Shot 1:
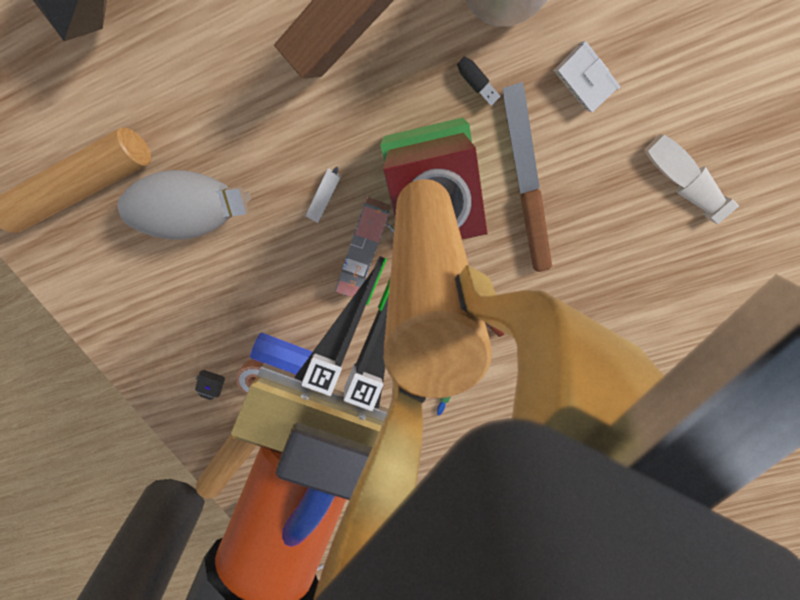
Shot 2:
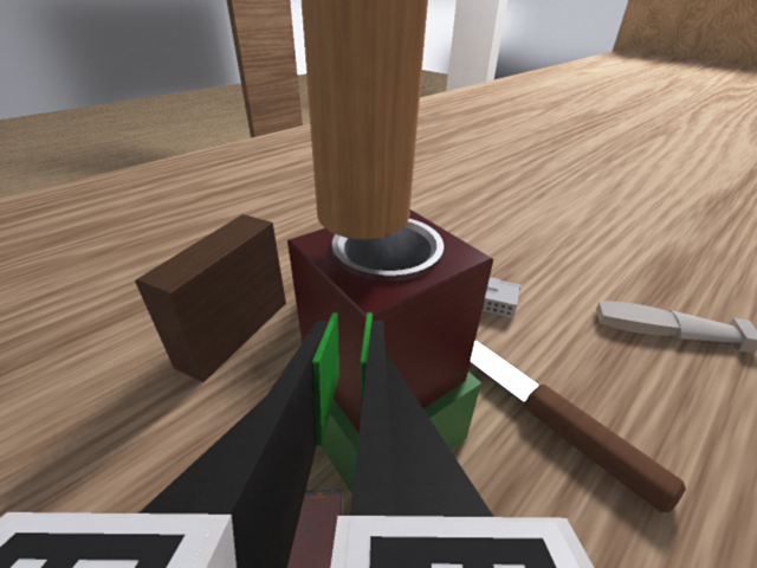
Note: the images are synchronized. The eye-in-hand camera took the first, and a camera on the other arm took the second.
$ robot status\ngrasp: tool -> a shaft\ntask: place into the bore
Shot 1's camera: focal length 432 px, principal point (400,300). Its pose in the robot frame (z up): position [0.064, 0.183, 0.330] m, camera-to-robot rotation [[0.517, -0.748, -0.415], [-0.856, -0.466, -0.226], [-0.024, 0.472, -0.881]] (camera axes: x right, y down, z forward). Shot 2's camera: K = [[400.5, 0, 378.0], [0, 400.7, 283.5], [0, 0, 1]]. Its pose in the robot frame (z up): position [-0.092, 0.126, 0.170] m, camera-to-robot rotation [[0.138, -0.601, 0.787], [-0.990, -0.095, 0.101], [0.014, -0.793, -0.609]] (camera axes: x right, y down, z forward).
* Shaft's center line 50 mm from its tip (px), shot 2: (364,21)

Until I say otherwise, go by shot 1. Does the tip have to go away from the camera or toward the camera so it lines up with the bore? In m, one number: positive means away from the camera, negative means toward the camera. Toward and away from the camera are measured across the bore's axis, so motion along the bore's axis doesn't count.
0.0029
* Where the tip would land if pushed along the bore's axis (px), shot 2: (363,244)
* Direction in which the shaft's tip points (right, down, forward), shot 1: [0.02, -0.50, 0.87]
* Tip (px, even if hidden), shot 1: (423,205)
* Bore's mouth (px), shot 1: (437,203)
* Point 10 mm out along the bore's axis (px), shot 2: (388,214)
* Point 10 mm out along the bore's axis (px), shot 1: (438,209)
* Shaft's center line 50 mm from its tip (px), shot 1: (427,243)

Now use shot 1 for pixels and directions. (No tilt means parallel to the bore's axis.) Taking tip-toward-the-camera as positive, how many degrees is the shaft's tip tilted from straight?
2 degrees

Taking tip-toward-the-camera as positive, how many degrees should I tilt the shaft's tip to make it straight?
-2 degrees
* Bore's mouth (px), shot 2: (387,242)
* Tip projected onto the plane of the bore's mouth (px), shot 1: (423,200)
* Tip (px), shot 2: (363,217)
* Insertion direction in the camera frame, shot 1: [0.02, -0.47, 0.88]
